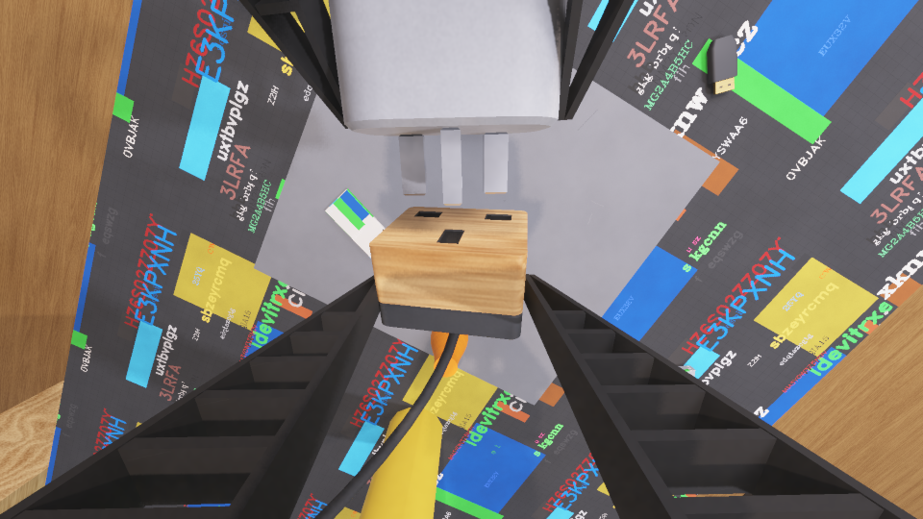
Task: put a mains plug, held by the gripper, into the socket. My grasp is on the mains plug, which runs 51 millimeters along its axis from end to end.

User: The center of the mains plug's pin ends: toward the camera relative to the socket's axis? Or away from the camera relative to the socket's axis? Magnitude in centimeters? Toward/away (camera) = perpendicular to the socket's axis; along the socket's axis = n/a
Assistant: Toward, 0.7 cm
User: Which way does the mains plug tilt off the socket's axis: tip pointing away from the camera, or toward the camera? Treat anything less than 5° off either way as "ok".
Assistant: Toward
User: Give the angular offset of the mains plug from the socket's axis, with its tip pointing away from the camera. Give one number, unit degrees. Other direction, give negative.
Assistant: -8
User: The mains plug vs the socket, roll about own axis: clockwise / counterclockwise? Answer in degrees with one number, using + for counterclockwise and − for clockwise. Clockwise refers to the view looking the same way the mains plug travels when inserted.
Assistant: +10
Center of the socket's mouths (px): [456, 226]
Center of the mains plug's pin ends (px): [454, 198]
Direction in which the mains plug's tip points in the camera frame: [0.02, 0.95, 0.32]
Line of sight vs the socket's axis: 70°
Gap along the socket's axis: 1.0 cm
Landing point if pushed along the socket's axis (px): [455, 235]
